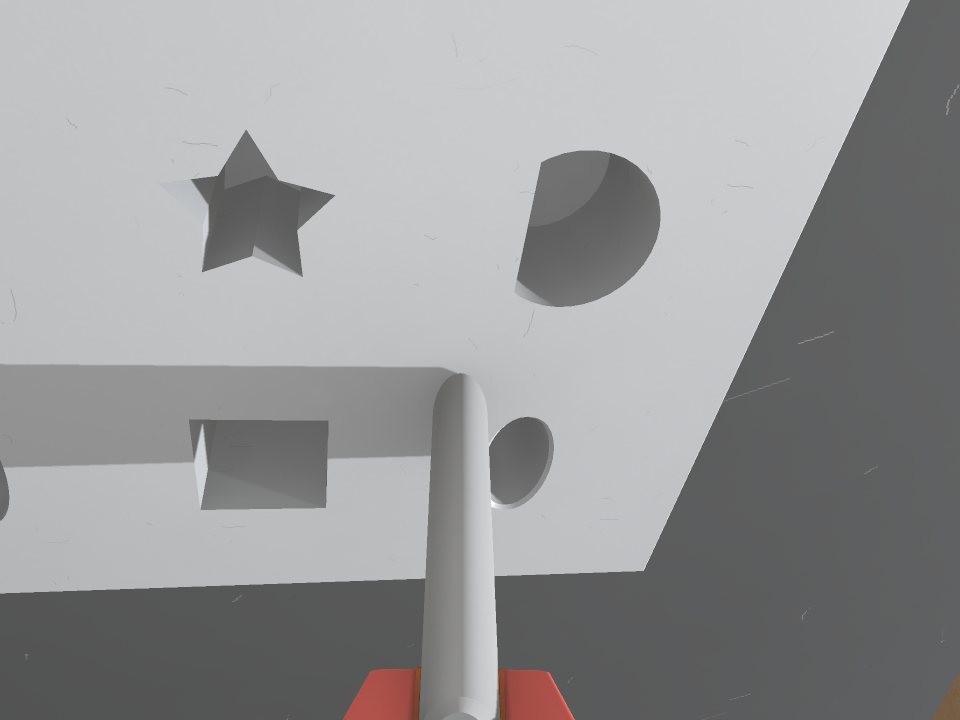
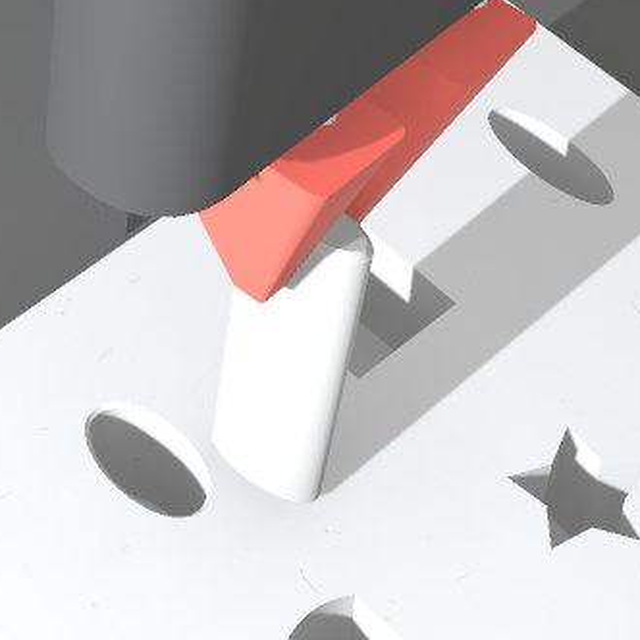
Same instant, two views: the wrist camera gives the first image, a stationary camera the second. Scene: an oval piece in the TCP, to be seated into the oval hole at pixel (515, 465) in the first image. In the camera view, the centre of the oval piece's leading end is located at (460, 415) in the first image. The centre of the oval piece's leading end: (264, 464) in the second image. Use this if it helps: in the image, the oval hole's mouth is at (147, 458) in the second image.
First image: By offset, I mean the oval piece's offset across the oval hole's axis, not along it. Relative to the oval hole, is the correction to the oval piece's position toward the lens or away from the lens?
Away from the lens

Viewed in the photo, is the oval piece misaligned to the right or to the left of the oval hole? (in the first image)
Left

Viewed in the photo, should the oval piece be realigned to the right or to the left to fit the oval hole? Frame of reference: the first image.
Right

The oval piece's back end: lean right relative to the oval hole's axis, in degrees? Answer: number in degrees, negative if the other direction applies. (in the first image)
-7.0

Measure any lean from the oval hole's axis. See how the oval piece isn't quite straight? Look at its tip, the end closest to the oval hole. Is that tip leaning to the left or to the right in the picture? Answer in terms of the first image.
Right

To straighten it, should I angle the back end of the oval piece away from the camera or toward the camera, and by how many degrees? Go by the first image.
Away from the camera, 2.4 degrees

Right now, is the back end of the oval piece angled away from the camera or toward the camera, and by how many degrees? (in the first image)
Toward the camera, 2.4 degrees

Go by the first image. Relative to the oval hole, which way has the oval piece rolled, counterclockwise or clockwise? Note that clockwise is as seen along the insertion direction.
Counterclockwise

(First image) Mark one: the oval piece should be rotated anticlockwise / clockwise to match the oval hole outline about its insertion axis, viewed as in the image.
clockwise
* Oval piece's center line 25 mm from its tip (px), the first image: (459, 520)
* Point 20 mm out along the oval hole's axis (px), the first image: (536, 546)
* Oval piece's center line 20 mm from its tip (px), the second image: (278, 389)
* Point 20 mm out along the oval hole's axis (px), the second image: (144, 391)
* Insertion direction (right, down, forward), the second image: [0.00, 0.64, 0.77]
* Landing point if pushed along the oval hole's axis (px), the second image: (264, 466)
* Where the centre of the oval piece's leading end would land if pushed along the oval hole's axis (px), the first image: (459, 413)
